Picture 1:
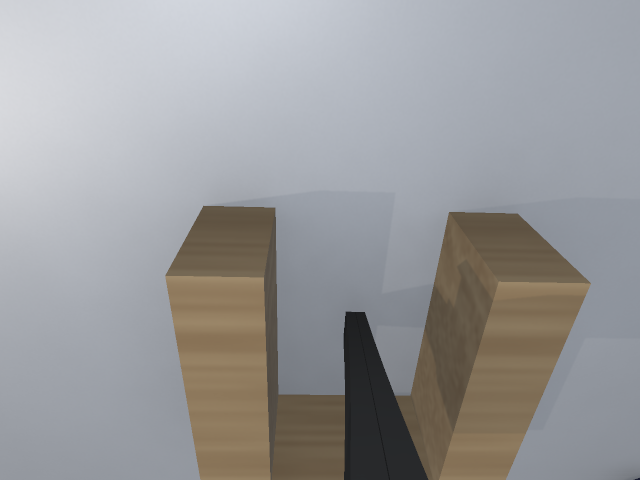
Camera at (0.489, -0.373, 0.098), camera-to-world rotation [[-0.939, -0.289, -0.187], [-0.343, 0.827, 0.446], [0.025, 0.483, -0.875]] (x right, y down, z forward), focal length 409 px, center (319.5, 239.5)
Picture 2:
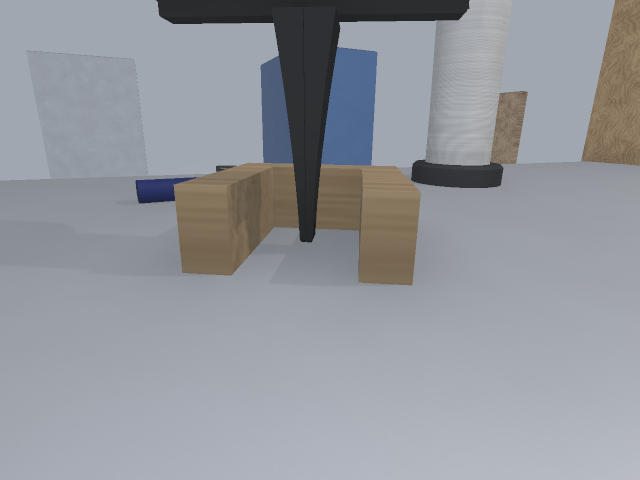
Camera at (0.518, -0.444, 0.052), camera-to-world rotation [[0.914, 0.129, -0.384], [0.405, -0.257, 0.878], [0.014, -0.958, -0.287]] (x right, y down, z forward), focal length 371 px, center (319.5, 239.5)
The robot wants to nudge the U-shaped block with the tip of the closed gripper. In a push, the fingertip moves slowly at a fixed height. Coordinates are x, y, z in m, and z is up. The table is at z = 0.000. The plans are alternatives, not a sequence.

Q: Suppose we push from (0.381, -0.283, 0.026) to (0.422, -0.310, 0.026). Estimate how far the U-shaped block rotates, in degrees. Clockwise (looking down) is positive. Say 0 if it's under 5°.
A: -15

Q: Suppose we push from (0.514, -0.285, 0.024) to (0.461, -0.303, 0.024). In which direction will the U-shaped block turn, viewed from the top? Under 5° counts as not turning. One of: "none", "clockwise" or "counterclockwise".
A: clockwise
